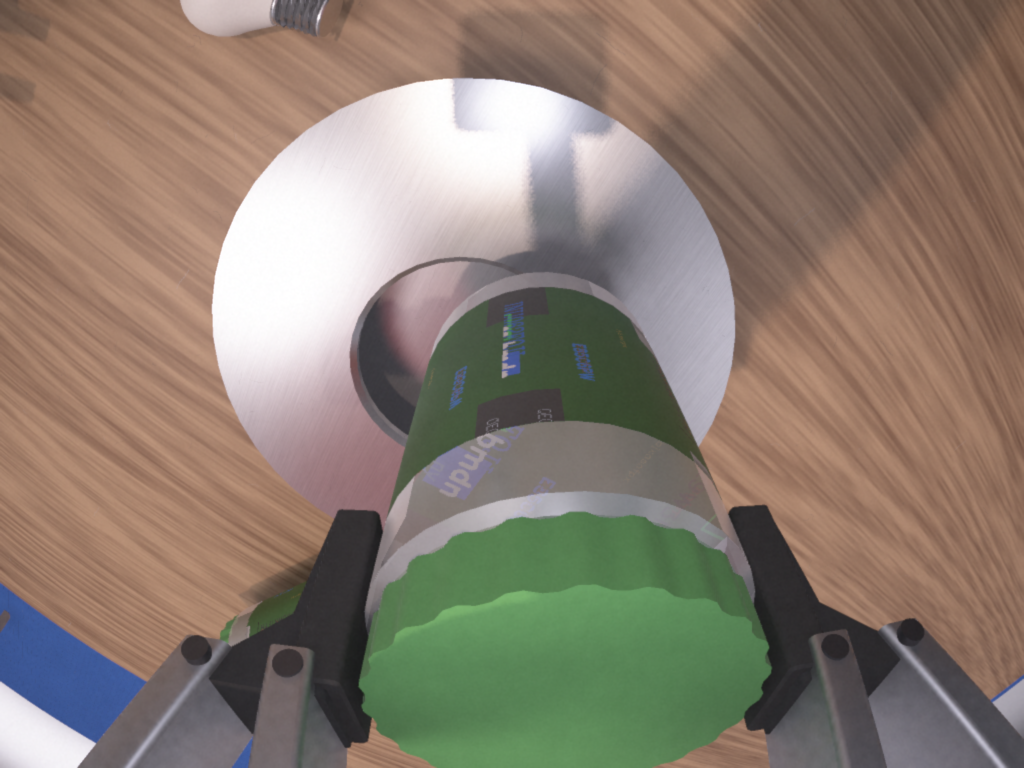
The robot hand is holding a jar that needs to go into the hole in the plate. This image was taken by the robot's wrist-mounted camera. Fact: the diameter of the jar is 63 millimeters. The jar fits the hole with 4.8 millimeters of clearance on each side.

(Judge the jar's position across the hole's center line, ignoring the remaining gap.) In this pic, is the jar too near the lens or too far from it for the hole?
Too near
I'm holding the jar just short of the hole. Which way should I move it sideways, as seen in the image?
Left.
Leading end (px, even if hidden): (540, 375)
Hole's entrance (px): (464, 370)
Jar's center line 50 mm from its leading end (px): (550, 488)
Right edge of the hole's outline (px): (574, 375)
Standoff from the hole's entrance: 21 mm
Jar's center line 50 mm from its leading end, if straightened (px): (550, 488)
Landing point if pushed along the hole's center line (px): (537, 344)
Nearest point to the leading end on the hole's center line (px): (458, 403)
